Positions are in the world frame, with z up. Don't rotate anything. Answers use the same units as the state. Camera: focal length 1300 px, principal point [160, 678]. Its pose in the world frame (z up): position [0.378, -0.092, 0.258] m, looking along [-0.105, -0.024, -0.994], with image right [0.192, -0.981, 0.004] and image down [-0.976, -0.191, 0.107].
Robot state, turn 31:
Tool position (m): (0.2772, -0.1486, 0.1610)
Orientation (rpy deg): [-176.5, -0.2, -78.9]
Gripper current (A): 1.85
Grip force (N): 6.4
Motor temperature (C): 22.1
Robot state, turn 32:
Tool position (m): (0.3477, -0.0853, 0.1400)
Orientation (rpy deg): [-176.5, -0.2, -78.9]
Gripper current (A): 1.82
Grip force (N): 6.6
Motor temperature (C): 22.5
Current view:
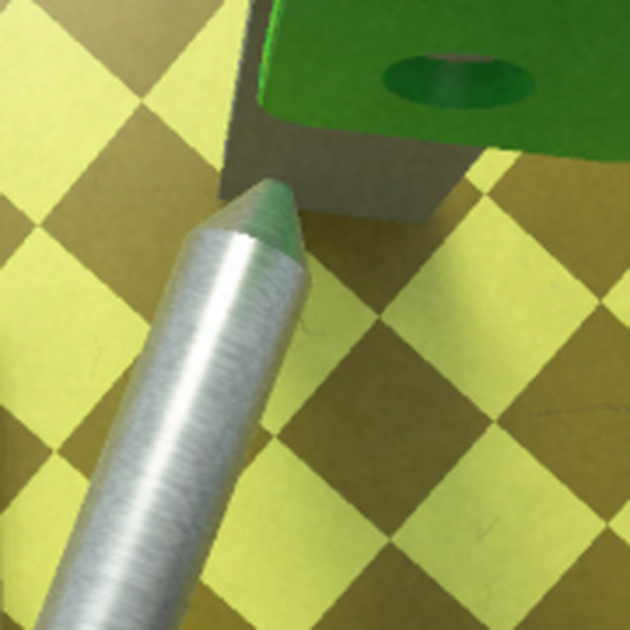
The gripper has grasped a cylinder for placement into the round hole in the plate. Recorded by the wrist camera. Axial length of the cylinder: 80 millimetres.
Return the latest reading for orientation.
[-176.5, -0.2, -78.9]
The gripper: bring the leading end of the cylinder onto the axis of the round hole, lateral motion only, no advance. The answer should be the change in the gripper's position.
(0.0010, -0.0135, 0.0069)
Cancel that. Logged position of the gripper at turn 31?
(0.2772, -0.1486, 0.1610)
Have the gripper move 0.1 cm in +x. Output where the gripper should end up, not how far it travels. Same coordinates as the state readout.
(0.3487, -0.0853, 0.1400)
